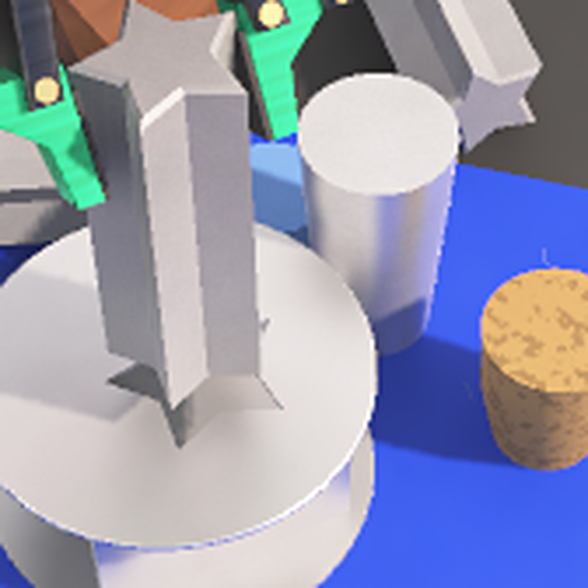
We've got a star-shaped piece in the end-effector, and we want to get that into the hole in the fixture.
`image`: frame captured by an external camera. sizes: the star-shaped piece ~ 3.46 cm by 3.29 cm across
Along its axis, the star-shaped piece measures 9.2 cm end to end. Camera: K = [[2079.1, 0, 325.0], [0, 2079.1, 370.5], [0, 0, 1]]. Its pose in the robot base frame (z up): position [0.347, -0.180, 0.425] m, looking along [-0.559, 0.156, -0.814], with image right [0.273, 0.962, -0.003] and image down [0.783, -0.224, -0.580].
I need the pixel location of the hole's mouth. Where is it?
(199, 371)
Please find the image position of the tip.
(190, 346)
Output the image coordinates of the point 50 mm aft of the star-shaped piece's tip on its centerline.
(176, 201)
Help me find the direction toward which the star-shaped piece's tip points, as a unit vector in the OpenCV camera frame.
[0.00, 0.58, 0.81]
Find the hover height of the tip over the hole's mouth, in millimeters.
10 mm
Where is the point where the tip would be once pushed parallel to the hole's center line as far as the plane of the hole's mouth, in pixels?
(192, 372)
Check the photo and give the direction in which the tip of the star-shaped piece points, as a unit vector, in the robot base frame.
[0.00, 0.00, -1.00]
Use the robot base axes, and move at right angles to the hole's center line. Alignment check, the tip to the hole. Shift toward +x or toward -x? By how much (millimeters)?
0 mm
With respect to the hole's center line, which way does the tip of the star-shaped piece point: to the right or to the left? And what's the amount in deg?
0°
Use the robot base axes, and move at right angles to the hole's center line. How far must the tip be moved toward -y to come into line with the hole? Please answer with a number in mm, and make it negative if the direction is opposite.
-2
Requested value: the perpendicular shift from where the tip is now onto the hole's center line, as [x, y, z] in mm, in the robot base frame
[0.3, 1.6, 0.0]
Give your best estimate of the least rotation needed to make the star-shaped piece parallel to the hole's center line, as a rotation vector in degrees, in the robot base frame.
[0, 0, 0]
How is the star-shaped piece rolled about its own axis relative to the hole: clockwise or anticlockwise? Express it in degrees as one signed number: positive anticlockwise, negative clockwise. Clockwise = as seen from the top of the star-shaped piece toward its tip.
0
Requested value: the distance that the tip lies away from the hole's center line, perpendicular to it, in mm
2 mm
